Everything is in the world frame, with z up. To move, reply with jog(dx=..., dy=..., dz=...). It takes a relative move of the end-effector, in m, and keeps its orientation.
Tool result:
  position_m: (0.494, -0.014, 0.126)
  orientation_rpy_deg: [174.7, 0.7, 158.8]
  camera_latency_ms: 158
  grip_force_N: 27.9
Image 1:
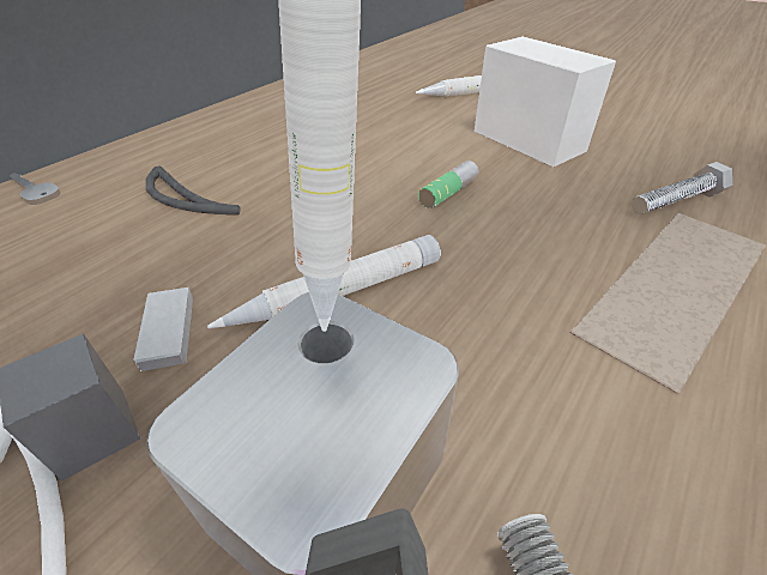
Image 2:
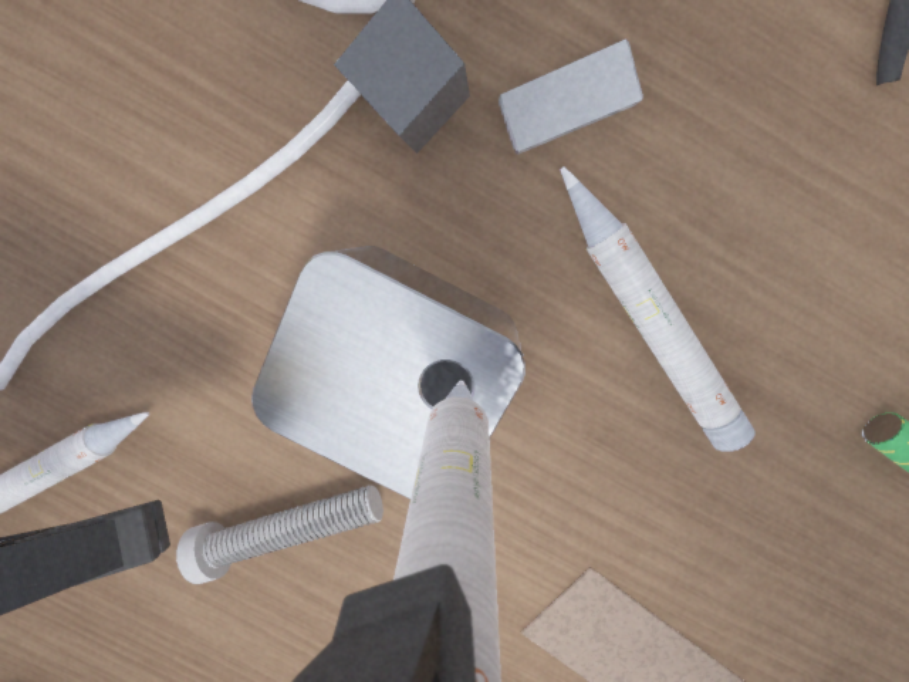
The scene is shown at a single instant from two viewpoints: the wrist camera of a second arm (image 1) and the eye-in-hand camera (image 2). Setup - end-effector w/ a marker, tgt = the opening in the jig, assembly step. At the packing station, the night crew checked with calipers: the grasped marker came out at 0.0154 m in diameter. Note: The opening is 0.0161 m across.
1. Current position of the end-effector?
(0.494, -0.014, 0.126)
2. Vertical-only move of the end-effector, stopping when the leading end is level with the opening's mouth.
jog(dx=0.000, dy=0.000, dz=0.000)
